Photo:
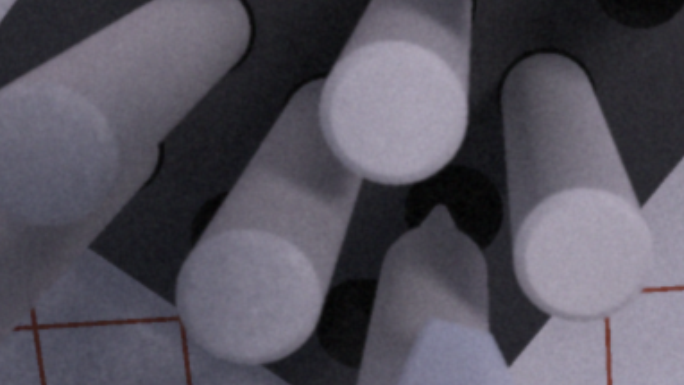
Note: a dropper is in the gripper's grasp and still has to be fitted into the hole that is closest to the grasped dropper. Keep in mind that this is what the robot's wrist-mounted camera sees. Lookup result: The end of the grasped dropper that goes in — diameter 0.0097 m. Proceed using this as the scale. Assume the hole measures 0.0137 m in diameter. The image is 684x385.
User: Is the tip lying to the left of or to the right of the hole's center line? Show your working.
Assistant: Tip at (440, 211), hole at (454, 212)
Gap along the axis ≈ 1.7 mm
Pushed straight in, it lands at (440, 208)
Its miss has a component of 13.6 px to the left
Scale that way ≈ 7.25 px/mm
Offset = 13.6 / 7.25 = 1.9 mm
Answer: Left
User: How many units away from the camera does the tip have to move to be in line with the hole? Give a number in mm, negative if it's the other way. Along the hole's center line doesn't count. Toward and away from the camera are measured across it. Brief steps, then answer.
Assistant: Tip at (440, 211), hole at (454, 212)
Gap along the axis ≈ 1.7 mm
Pushed straight in, it lands at (440, 208)
Its miss has a component of 2.8 px nearer to the camera
Scale that way ≈ 6.94 px/mm
Offset = 2.8 / 6.94 = 0.4 mm
Answer: 0.4
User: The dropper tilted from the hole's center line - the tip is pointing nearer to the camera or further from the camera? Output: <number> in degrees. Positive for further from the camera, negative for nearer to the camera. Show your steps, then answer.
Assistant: Tip at (440, 211)
30 mm back along its center line: (434, 276)
If it were straight, that would be at (433, 279)
The difference has a component of 3.2 px nearer to the camera
At about 8.08 px/mm, that's 3.2 / 8.08 = 0.4 mm
Its tail end leans asin(0.4 / 30) = 1° that way, so its tip points further from the camera
Answer: 1
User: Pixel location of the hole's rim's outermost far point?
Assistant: (450, 259)
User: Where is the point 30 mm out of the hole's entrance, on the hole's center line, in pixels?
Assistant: (449, 279)
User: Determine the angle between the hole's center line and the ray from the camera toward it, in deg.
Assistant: 16
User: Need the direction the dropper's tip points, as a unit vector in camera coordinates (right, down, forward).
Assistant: [-0.10, -0.25, 0.96]
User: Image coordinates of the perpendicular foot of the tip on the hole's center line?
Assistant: (453, 215)
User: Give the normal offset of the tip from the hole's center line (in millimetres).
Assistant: 1.9
